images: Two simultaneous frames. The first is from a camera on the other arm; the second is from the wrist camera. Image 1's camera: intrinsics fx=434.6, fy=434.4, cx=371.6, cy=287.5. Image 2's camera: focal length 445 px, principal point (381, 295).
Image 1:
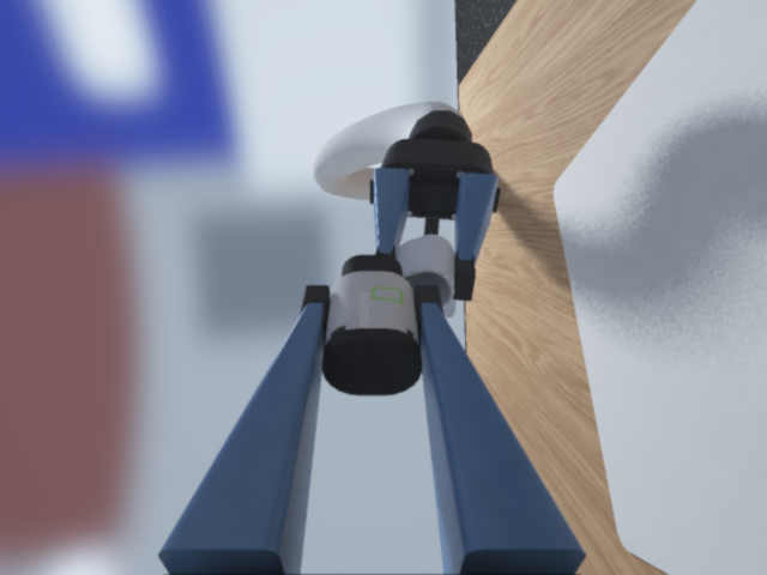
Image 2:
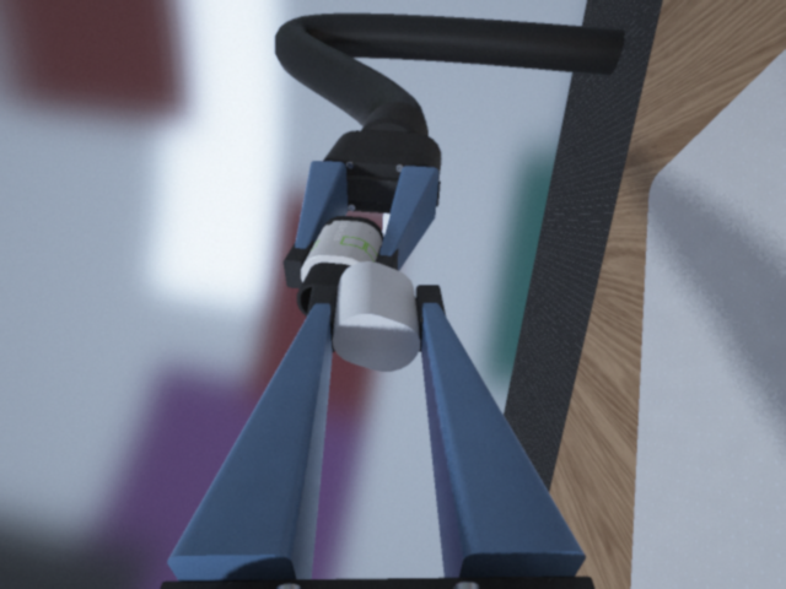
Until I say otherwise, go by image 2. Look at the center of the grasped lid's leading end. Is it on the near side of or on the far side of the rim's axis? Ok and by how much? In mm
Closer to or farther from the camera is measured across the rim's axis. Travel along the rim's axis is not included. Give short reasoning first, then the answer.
Leading end at (376, 289), rim at (326, 304)
Gap along the axis ≈ 2.7 mm
Pushed straight on, it lands at (377, 285)
Its miss has a component of 34.1 px to the near side
Scale that way ≈ 1.75 px/mm
Offset = 34.1 / 1.75 = 19.5 mm
Final answer: near side, 19.5 mm
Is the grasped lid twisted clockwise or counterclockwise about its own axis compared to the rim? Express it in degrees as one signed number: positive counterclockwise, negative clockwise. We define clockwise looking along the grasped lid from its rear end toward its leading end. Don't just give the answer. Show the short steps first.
Across its leading end, its midline runs from (341, 276) to (409, 301)
Matched to the rim, that would run from (338, 289) to (413, 289)
So it's rolled about 25° clockwise
Final answer: -25
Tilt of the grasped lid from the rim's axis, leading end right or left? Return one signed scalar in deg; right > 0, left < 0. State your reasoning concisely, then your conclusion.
Leading end at (376, 289)
30 mm back along its center line: (376, 336)
If it were straight, that would be at (363, 336)
The difference has a component of 12.5 px right
At about 2.67 px/mm, that's 12.5 / 2.67 = 4.7 mm
Its rear end leans asin(4.7 / 30) = 9° that way, so its leading end points left
Final answer: -9
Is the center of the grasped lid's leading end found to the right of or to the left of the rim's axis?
right
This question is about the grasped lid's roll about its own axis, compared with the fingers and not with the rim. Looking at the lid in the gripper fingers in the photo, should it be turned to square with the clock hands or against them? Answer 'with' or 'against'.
against
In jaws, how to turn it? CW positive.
-25°
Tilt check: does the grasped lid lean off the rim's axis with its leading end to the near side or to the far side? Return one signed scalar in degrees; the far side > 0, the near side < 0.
+3
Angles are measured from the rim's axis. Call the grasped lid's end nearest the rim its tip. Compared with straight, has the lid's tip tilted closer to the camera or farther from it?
Farther from the camera.
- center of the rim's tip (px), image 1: (372, 274)
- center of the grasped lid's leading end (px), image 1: (420, 293)
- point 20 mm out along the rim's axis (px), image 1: (372, 252)
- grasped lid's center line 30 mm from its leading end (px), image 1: (424, 261)
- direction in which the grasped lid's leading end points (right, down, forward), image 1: [-0.17, 0.57, -0.80]
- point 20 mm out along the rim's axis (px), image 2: (314, 333)
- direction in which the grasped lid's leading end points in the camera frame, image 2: [-0.01, -0.60, 0.80]
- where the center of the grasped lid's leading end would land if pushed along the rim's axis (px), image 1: (420, 296)
